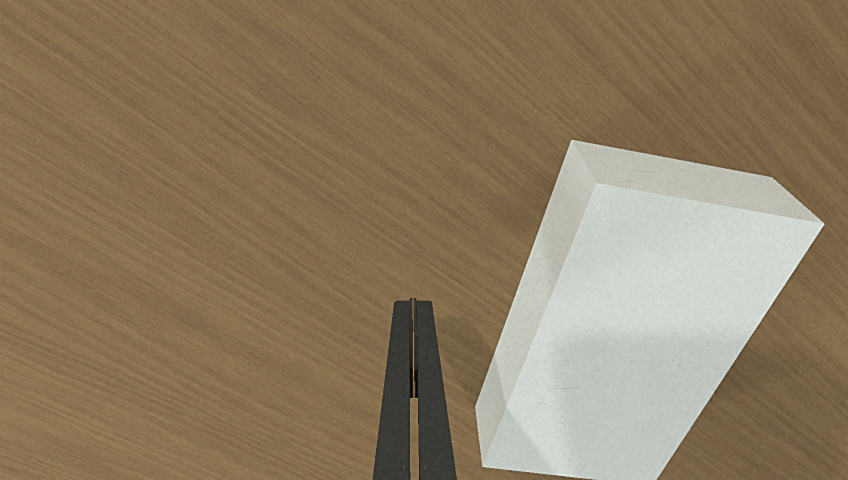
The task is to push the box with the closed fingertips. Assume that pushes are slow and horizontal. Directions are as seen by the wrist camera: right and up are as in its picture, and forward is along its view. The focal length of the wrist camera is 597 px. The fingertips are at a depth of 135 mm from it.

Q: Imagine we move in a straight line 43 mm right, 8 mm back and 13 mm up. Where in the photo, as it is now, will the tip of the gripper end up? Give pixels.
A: (613, 253)

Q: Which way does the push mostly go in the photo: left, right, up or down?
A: right

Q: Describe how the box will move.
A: It slides, and turns clockwise by about 20° (seen from above).

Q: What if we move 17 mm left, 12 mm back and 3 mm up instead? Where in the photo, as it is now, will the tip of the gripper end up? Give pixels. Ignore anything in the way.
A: (332, 304)

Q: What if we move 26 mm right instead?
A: (526, 312)
